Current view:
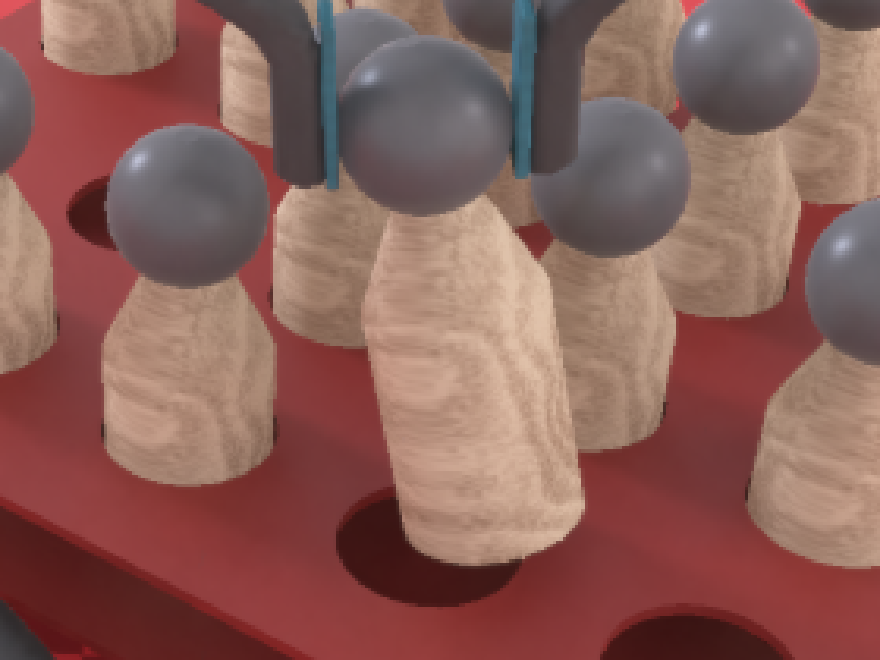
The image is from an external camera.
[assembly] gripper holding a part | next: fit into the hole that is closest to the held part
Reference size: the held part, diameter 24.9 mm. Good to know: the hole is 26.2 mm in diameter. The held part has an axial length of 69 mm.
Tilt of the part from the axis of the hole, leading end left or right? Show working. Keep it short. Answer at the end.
Leading end at (494, 516)
50 mm back along its center line: (434, 183)
If it were straight, that would be at (529, 208)
The difference has a component of 97.3 px left
At about 8.05 px/mm, that's 97.3 / 8.05 = 12.1 mm
Its rear end leans asin(12.1 / 50) = 14° that way, so its leading end points right
=> right
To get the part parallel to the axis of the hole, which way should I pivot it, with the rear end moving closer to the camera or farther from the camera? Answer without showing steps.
closer
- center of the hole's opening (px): (429, 543)
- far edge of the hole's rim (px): (436, 483)
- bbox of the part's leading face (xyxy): [409, 471, 580, 564]
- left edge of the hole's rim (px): (336, 533)
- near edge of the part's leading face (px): (487, 564)
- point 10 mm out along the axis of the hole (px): (434, 487)
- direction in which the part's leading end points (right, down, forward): [0.20, 0.85, 0.49]
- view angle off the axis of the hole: 49 degrees
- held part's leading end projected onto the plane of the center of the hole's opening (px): (491, 543)
